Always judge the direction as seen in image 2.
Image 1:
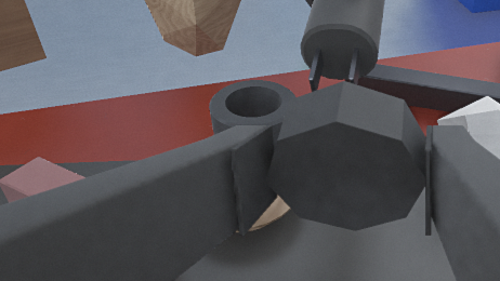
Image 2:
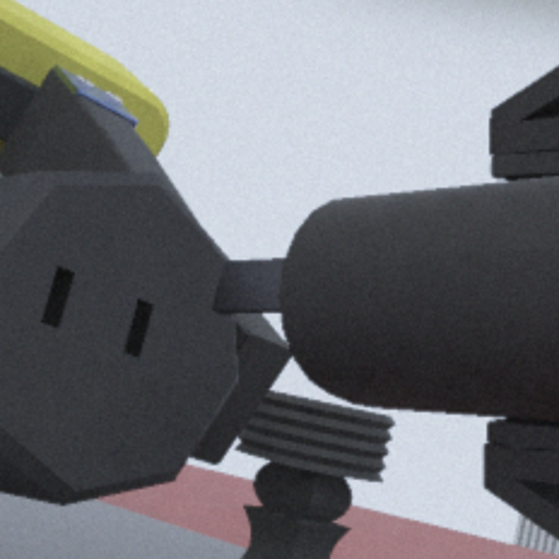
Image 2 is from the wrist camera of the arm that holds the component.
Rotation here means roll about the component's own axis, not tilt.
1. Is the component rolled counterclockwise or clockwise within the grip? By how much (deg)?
Clockwise, 19 degrees
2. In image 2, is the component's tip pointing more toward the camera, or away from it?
Away
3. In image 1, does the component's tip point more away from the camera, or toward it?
Toward
